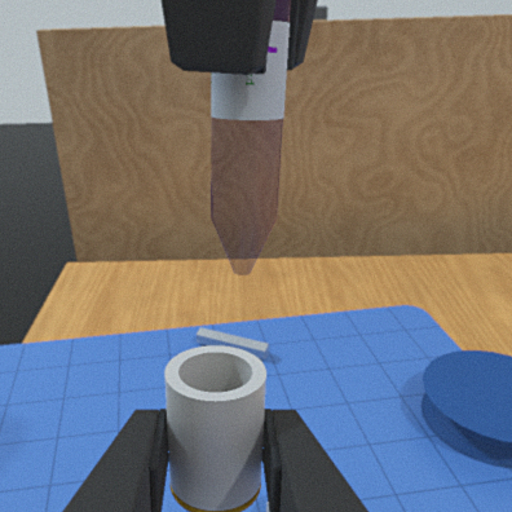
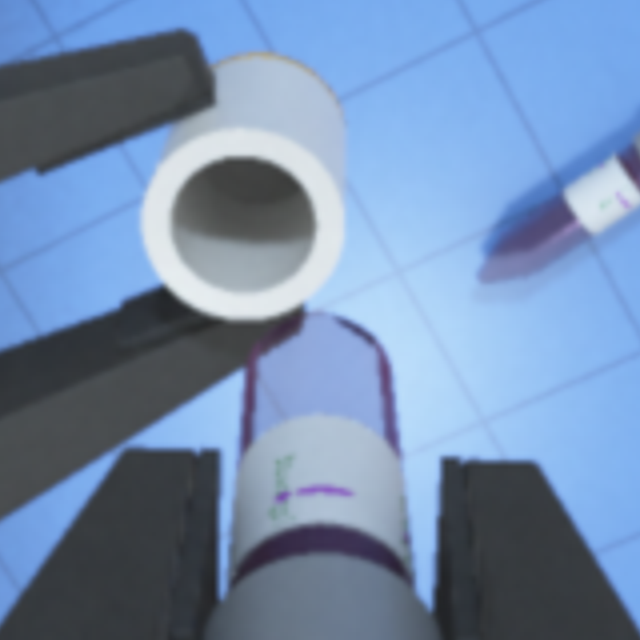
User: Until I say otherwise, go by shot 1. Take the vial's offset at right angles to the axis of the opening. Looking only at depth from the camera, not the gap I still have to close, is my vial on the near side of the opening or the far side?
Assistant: It's on the far side.
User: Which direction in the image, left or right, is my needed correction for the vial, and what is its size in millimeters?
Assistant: Left, 4.3 mm
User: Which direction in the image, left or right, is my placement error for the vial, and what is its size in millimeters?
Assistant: Right, 4.3 mm
